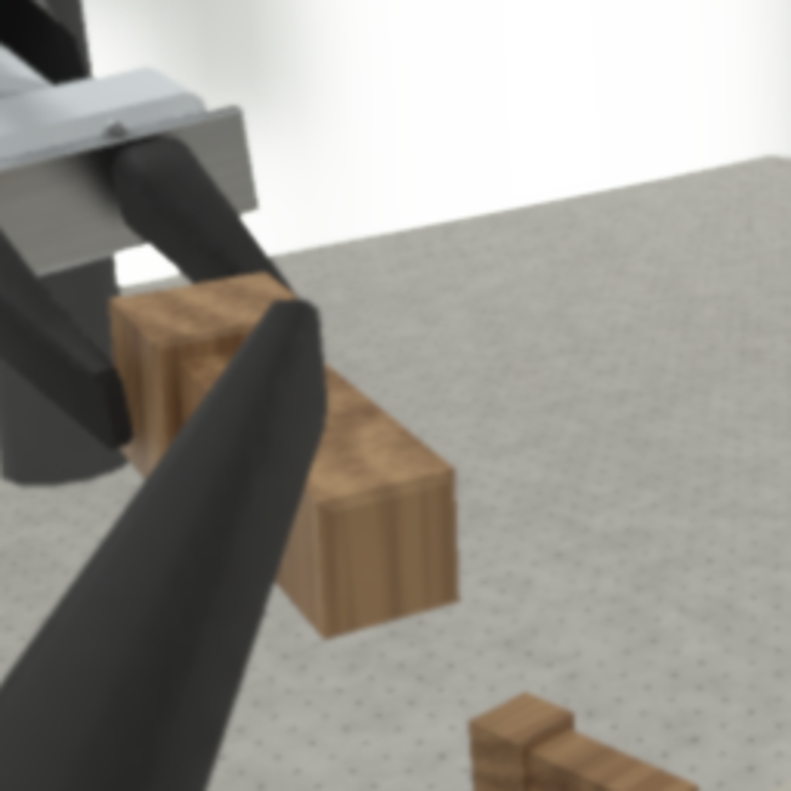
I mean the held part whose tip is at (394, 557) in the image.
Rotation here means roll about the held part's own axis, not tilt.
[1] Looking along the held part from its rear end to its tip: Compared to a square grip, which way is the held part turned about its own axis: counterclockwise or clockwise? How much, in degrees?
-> counterclockwise, 7°
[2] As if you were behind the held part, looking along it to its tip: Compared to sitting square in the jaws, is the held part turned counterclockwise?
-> yes
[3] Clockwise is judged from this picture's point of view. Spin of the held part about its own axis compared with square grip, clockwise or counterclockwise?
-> clockwise
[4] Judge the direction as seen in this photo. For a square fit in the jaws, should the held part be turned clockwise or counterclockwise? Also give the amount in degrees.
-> counterclockwise, 7°
